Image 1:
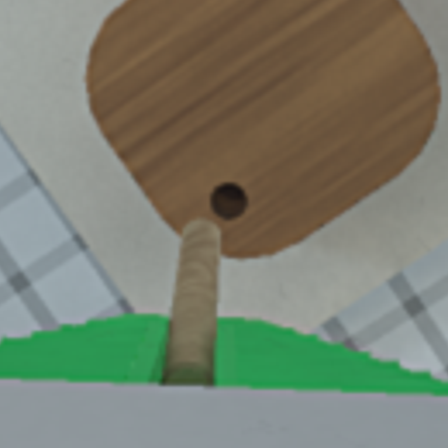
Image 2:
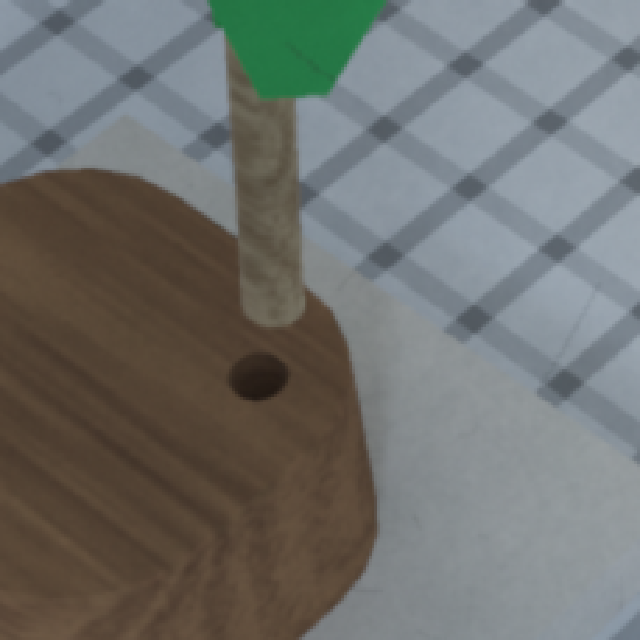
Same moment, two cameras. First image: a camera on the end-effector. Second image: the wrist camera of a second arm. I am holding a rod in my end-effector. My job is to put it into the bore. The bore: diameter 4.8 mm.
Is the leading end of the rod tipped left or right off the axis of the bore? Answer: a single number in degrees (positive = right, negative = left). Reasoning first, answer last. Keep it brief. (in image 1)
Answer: Leading end at [201, 236]
30 mm back along its center line: [191, 345]
If it were straight, that would be at [173, 307]
The difference has a component of 17.0 px right
At about 11.05 px/mm, that's 17.0 / 11.05 = 1.5 mm
Its back end leans asin(1.5 / 30) = 3° that way, so its leading end points left
Answer: -3

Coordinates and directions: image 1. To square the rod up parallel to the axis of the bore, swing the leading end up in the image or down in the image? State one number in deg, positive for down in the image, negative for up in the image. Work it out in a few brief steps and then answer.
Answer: Leading end at [201, 236]
30 mm back along its center line: [191, 345]
If it were straight, that would be at [173, 307]
The difference has a component of 39.5 px down in the image
At about 10.78 px/mm, that's 39.5 / 10.78 = 3.7 mm
Its back end leans asin(3.7 / 30) = 7° that way, so its leading end points up in the image
Answer: +7

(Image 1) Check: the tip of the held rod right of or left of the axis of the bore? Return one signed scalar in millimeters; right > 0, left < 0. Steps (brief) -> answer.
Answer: Leading end at [201, 236], bore at [228, 201]
Gap along the axis ≈ 10.1 mm
Pushed straight in, it lands at [208, 219]
Its miss has a component of 20.8 px left
Scale that way ≈ 8.09 px/mm
Offset = 20.8 / 8.09 = 2.6 mm
Answer: -2.6

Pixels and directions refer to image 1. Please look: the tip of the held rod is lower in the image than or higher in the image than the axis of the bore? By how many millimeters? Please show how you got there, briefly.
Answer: Leading end at [201, 236], bore at [228, 201]
Gap along the axis ≈ 10.1 mm
Pushed straight in, it lands at [208, 219]
Its miss has a component of 18.0 px down in the image
Scale that way ≈ 7.97 px/mm
Offset = 18.0 / 7.97 = 2.3 mm
Answer: lower, 2.3 mm
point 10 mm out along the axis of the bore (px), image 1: [223, 217]
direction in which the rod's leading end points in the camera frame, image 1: [-0.05, -0.23, 0.97]
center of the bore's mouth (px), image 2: [258, 376]
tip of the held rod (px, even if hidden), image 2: [273, 309]
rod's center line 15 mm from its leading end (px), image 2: [265, 151]
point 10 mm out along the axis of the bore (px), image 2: [237, 290]
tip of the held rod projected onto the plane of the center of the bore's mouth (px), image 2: [293, 395]
